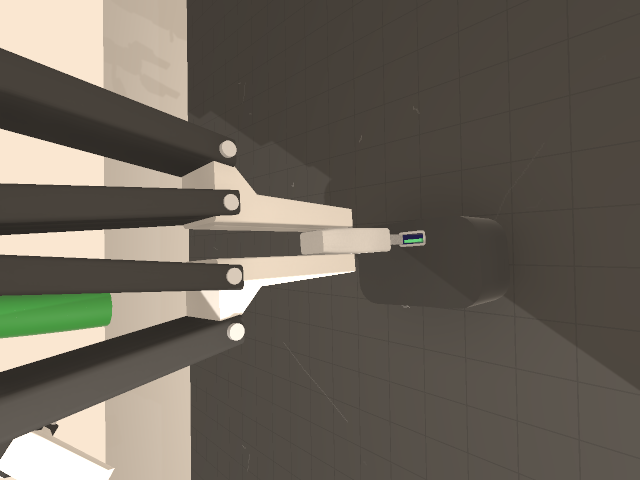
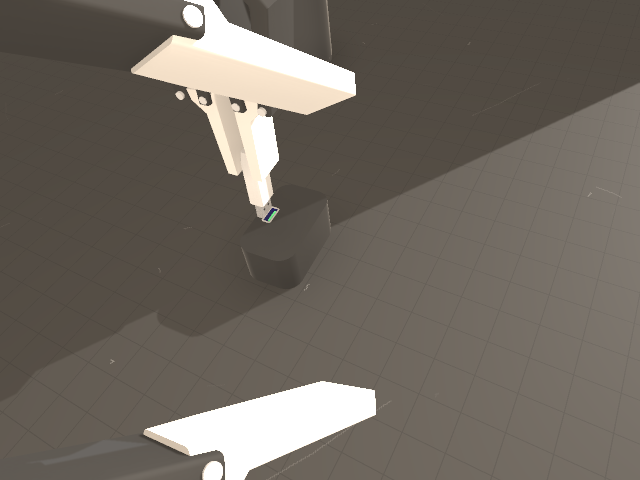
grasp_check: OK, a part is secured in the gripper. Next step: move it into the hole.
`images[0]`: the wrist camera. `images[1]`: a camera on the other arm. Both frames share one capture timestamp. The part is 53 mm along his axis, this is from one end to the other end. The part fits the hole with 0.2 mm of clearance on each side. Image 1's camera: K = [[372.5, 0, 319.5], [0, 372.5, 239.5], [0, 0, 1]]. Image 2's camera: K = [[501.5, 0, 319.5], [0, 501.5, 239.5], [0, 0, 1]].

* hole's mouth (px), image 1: [411, 238]
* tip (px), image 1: [392, 240]
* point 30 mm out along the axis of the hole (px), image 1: [372, 238]
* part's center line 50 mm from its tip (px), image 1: [317, 242]
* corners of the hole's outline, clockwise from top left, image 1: [400, 234], [422, 232], [423, 242], [401, 244]
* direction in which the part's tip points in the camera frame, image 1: [0.70, -0.02, 0.71]
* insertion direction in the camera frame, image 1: [0.73, 0.00, 0.69]
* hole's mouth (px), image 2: [270, 214]
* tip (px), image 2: [264, 211]
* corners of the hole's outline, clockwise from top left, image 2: [272, 207], [278, 209], [269, 221], [263, 219]
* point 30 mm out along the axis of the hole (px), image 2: [262, 182]
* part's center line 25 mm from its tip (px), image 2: [258, 183]
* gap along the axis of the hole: 8 mm
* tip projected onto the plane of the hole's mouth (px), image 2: [267, 220]
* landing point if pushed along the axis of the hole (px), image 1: [402, 240]

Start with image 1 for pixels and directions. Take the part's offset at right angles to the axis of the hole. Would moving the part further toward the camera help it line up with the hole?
Yes

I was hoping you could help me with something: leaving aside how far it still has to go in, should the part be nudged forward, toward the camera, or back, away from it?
forward

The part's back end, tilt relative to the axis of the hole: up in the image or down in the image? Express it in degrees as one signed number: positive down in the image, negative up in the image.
1

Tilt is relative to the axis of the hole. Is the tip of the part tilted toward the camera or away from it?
away

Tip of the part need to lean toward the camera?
Yes

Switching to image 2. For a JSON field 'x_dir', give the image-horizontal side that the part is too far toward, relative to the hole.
left

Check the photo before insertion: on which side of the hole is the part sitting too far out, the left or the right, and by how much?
The left, 3 mm
